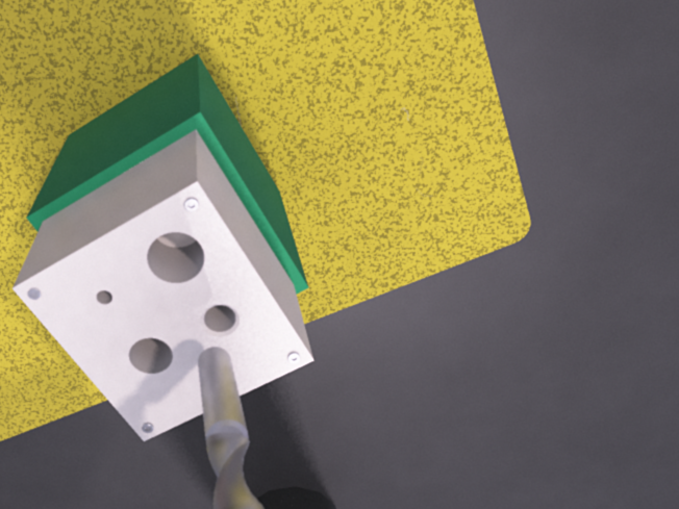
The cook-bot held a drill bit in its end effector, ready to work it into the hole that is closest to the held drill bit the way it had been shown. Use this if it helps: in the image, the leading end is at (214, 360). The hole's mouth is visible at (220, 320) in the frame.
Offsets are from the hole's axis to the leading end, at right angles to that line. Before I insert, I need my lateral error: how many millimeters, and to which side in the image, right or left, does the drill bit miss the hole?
3 mm, left
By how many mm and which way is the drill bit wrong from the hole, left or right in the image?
3 mm left
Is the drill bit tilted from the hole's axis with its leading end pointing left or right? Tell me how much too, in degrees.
3° left
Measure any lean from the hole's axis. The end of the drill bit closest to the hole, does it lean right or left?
It leans left.
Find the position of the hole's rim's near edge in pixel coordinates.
(219, 306)
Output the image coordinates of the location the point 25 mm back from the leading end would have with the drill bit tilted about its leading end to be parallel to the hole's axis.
(216, 412)
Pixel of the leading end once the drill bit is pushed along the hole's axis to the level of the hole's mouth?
(212, 319)
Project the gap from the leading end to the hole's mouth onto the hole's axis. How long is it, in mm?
24 mm
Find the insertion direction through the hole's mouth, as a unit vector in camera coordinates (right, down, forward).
[0.00, -0.48, 0.88]
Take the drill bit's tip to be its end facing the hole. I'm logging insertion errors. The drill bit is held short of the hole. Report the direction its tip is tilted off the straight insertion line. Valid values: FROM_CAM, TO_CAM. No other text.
FROM_CAM
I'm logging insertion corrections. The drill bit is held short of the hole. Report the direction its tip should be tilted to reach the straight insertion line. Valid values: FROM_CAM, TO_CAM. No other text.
TO_CAM
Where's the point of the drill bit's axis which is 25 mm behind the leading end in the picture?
(220, 396)
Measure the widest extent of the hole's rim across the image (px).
32
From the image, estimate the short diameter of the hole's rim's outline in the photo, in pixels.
27
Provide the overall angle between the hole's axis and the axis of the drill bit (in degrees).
12
